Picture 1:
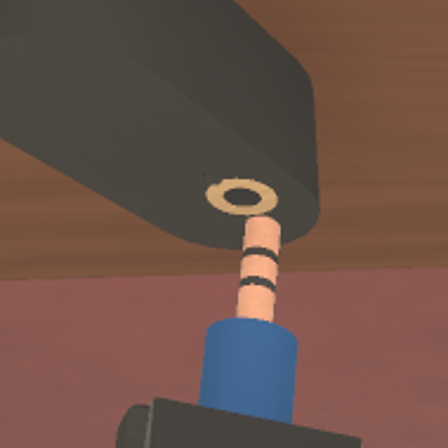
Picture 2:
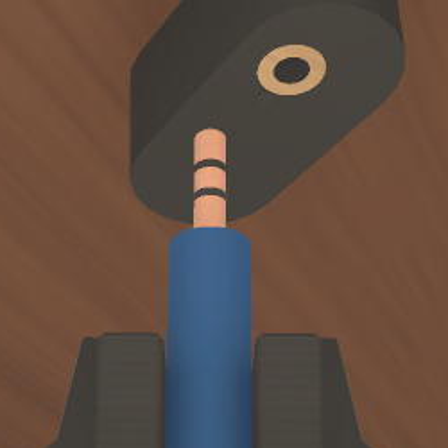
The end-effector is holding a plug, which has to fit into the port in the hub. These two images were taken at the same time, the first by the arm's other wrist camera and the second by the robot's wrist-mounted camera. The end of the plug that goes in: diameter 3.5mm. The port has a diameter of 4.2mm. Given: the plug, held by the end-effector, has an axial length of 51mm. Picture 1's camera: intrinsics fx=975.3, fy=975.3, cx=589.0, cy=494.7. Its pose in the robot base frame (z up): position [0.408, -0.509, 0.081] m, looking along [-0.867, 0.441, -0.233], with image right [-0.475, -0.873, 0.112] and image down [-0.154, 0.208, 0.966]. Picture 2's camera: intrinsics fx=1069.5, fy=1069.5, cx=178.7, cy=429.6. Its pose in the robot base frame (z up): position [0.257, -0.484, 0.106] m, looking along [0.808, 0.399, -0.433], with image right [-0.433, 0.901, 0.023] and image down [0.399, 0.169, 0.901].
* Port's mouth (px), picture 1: (242, 197)
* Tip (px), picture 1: (263, 222)
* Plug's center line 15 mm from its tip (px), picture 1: (251, 348)
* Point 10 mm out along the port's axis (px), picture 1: (244, 275)
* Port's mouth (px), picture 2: (291, 70)
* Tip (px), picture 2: (210, 134)
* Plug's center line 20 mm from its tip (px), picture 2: (209, 297)
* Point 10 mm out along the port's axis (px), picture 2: (297, 139)
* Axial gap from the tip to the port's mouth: 8.4 mm
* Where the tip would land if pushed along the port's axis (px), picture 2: (207, 77)
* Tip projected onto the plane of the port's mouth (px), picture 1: (261, 152)
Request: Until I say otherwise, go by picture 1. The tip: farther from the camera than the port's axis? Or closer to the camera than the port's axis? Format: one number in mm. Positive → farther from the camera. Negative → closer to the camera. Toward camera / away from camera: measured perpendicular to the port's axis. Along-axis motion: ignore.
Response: -9.4
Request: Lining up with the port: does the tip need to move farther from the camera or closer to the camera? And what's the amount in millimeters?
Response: 9.4 mm farther
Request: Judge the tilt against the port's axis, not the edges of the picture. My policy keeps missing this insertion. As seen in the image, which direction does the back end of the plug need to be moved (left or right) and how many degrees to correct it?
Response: Right, 6.1 degrees
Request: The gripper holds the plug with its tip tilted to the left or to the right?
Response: The tip is tilted to the right.
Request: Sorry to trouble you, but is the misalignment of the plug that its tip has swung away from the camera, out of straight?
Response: Yes
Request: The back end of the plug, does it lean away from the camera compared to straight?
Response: No
